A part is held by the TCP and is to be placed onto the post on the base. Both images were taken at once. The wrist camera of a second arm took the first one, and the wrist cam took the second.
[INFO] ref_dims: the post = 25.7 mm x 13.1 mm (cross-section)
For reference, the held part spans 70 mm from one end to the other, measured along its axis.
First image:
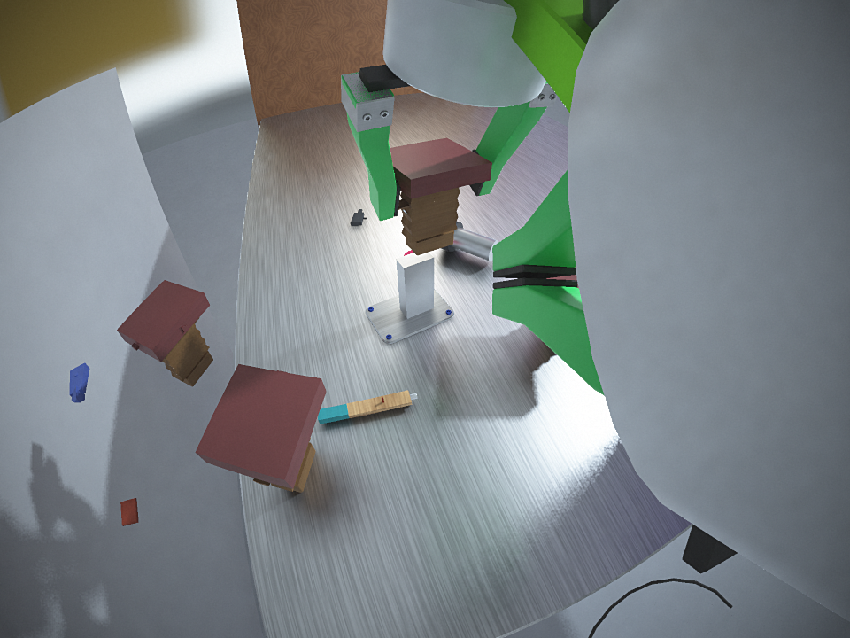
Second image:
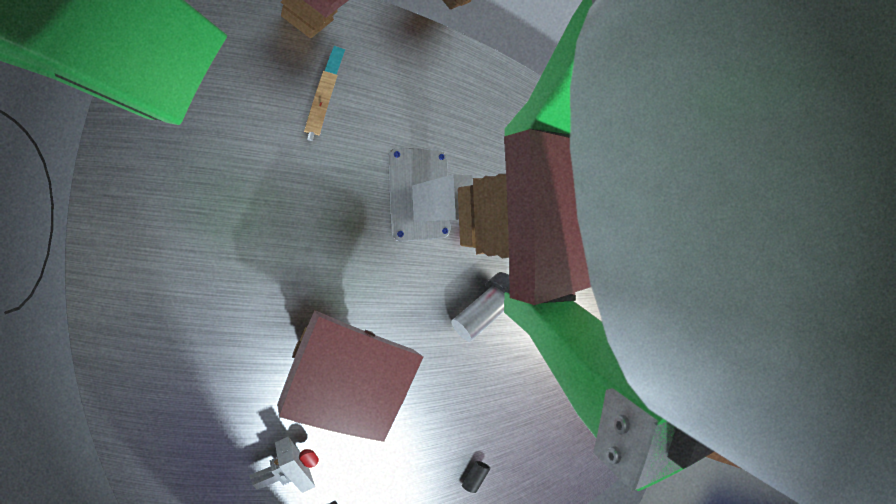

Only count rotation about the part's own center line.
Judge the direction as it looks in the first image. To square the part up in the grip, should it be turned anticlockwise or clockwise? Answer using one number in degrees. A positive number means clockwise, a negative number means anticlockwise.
5
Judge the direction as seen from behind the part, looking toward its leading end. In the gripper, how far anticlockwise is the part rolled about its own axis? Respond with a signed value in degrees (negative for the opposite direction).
5
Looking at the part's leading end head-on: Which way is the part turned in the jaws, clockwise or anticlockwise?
clockwise
